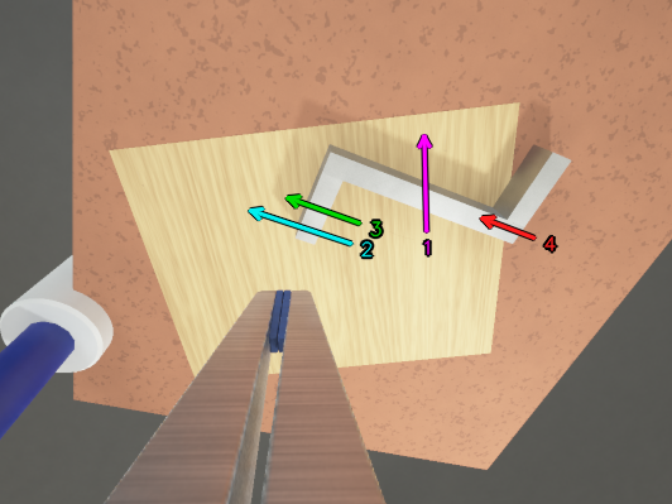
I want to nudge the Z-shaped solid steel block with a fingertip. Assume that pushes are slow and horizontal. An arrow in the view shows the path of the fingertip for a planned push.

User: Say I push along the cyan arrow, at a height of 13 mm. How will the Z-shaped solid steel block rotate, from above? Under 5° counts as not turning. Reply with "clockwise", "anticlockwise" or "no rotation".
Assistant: clockwise
